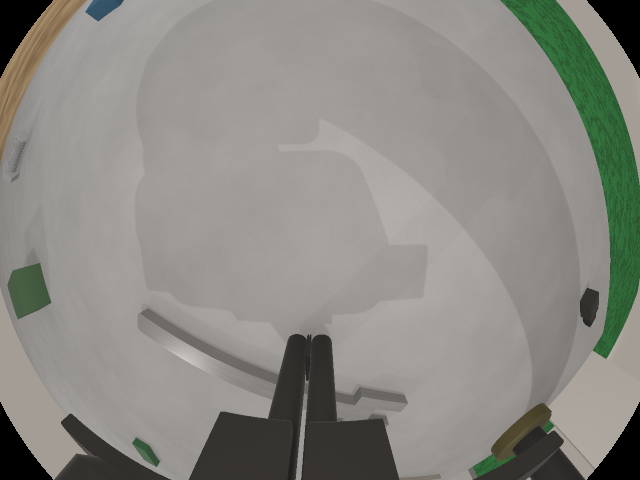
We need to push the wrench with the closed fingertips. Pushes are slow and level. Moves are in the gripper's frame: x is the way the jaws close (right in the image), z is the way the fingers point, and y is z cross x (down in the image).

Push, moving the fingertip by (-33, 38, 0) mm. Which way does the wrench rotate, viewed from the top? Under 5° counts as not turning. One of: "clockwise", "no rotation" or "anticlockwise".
anticlockwise
